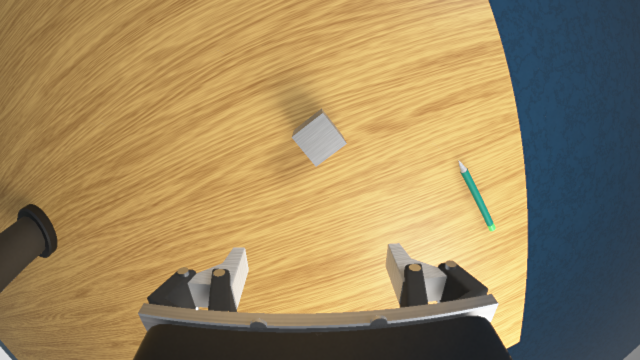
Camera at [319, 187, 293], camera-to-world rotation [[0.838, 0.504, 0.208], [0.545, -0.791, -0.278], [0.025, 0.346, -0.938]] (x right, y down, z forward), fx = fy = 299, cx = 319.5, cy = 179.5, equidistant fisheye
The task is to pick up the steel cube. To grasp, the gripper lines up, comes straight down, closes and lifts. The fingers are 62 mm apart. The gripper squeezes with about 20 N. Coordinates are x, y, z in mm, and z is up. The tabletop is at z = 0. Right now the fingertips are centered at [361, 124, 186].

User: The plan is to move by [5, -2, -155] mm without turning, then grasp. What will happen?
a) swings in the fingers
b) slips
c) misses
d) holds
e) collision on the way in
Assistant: b

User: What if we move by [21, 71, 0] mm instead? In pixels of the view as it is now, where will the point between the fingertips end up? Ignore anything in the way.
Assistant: [455, 153]

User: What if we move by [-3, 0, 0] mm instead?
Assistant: [310, 255]

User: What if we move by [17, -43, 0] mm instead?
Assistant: [298, 327]

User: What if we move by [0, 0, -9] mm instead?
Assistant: [316, 247]

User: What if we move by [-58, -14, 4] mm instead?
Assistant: [182, 221]

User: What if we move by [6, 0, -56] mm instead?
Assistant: [324, 210]

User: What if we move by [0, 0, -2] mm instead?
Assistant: [316, 256]

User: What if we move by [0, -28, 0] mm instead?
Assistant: [285, 297]
